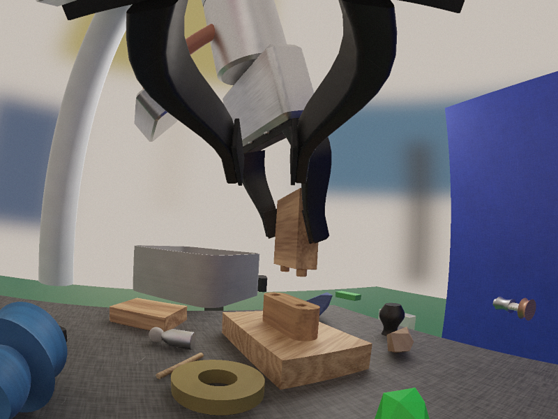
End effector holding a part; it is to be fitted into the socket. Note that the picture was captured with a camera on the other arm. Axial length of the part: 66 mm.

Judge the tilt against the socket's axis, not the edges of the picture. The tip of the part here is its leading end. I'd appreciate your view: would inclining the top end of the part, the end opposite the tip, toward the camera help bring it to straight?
Yes
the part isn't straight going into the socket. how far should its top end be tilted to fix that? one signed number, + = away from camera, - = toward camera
-2°
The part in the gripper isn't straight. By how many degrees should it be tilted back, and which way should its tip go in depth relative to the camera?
2°, tip away from the camera
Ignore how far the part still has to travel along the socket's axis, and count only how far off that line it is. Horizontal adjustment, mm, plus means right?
-3.0 mm
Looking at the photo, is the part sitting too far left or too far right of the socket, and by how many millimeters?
Too far right, 3.0 mm
